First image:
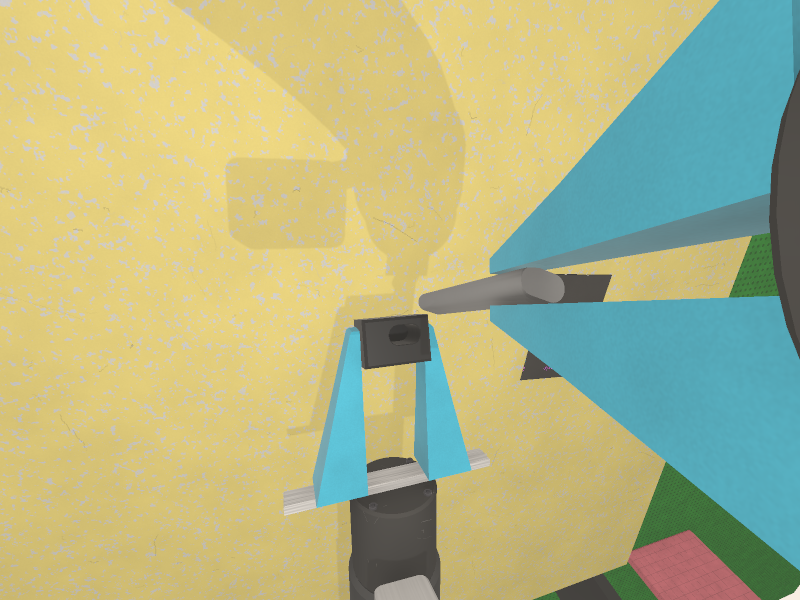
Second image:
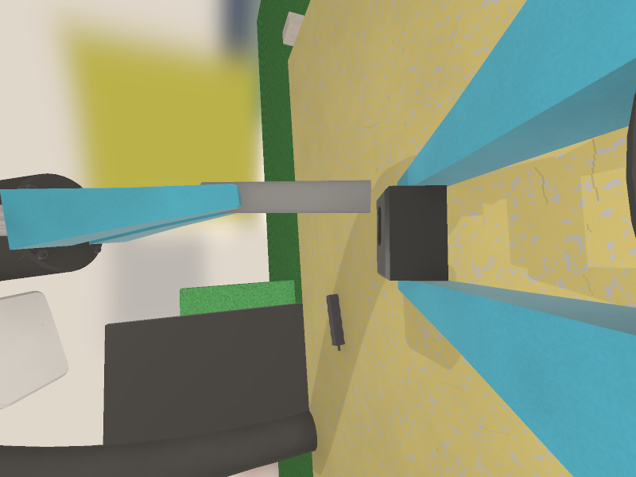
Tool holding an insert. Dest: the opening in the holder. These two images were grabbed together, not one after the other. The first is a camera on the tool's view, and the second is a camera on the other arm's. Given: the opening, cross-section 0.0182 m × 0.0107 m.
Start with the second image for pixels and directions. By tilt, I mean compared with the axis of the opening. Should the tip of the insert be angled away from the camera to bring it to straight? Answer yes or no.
yes

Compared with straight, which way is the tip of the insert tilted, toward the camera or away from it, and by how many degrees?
Toward the camera, 3°

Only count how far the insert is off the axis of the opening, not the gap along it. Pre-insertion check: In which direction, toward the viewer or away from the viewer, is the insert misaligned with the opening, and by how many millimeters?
Away from the viewer, 18 mm

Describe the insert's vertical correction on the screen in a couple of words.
Move it down
